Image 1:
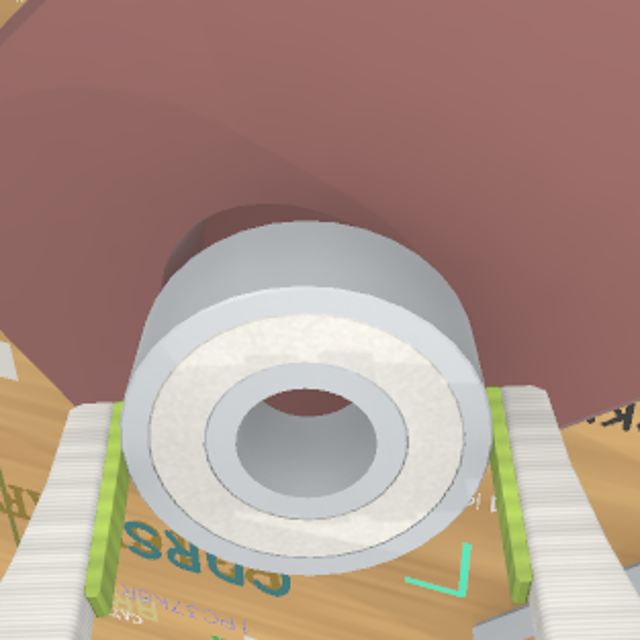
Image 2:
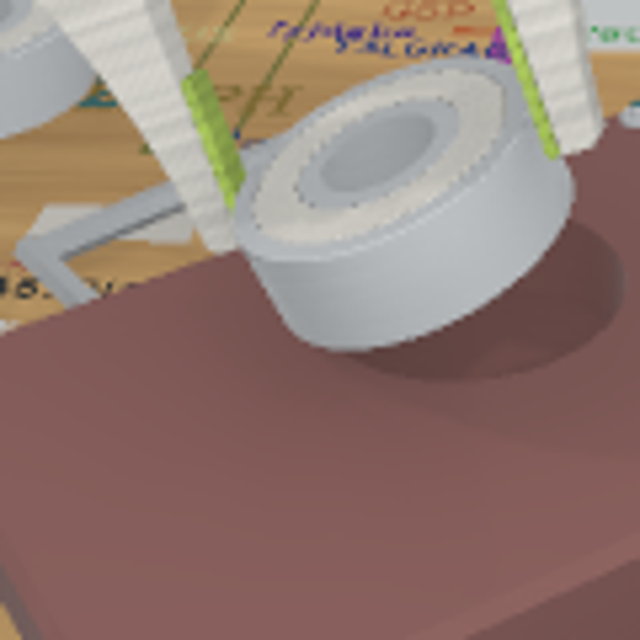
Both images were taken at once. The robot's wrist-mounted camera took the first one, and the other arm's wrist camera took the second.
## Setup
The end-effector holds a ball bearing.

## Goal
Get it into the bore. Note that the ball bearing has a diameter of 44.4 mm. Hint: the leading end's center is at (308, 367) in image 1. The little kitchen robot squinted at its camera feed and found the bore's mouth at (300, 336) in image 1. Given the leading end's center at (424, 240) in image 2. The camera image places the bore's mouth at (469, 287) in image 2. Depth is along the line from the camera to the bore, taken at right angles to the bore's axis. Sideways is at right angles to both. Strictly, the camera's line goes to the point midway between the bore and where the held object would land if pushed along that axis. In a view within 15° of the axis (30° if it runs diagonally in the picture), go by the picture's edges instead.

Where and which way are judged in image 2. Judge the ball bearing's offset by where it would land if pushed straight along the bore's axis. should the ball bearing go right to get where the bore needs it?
yes
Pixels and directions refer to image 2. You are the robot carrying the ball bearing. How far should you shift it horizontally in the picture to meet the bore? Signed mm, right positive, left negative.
+5.6 mm
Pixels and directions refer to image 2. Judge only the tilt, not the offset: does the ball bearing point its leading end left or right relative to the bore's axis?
Right
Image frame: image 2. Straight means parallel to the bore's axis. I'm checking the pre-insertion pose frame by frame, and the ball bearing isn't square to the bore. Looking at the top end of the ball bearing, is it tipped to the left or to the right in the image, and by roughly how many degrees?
To the left, about 19.2°
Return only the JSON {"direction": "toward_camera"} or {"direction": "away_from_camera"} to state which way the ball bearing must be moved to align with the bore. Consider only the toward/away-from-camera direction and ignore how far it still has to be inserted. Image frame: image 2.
{"direction": "away_from_camera"}
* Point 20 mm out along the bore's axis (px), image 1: (247, 431)
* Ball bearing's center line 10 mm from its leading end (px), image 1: (306, 416)
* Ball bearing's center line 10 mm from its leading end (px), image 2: (393, 183)
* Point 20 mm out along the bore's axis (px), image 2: (458, 164)
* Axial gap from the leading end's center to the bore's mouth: 10.0 mm
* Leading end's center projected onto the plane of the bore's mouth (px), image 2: (430, 300)
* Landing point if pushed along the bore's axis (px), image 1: (331, 321)
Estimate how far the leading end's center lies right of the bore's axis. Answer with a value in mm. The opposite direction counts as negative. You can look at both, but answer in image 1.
+3.0
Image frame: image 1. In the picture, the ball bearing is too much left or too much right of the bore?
Too much right
